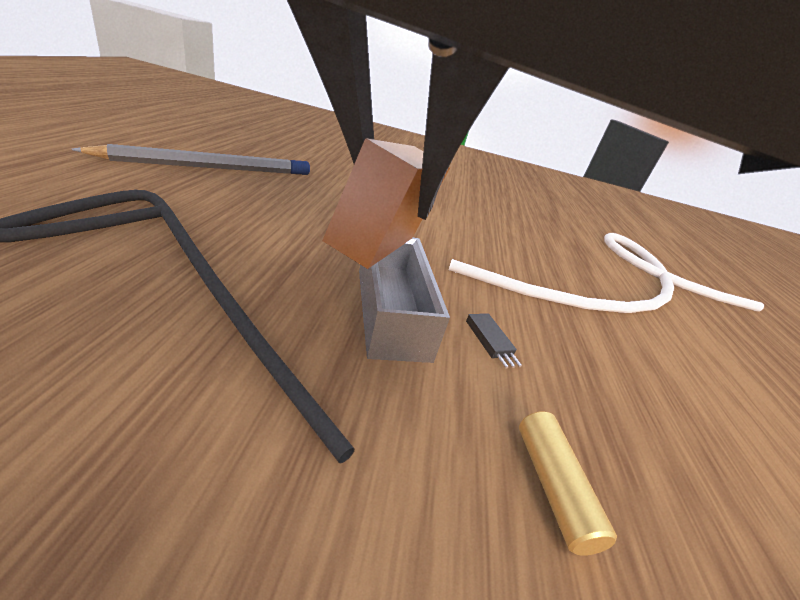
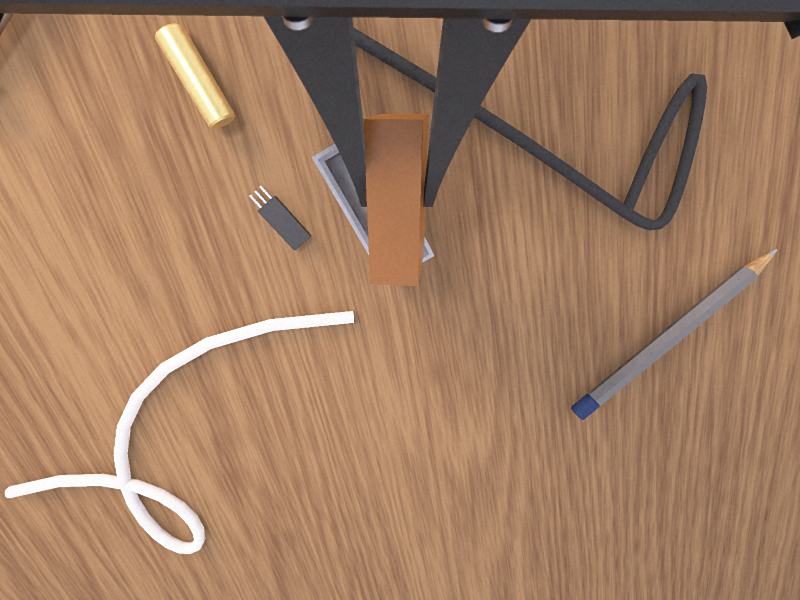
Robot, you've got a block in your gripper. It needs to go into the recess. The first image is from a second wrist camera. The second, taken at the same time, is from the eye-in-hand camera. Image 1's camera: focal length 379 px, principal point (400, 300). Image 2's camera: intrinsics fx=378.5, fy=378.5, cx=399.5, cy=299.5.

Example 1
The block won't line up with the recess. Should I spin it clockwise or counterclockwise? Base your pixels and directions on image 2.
Spin it 29° counterclockwise.
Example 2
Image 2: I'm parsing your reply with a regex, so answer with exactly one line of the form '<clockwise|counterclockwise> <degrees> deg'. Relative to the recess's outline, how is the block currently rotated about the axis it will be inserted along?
clockwise 29 deg
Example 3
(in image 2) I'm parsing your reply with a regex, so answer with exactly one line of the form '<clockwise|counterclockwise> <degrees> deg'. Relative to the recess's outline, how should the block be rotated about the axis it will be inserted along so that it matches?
counterclockwise 29 deg
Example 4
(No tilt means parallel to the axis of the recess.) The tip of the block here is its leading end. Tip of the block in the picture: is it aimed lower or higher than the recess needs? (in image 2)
higher
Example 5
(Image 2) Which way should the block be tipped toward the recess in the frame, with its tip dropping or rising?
dropping
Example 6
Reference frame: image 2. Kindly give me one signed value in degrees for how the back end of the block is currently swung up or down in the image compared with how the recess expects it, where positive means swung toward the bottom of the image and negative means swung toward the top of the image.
+10°
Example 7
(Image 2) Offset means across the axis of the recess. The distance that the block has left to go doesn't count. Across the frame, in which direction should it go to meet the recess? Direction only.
left
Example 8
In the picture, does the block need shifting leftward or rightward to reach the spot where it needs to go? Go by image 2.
It needs shifting leftward.
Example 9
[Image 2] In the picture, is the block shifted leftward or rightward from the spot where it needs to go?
It's shifted rightward.
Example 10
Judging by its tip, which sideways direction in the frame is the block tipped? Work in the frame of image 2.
Right
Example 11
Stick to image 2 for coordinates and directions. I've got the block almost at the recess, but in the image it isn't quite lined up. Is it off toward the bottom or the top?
top
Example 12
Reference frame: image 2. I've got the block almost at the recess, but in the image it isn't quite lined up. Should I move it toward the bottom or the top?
bottom
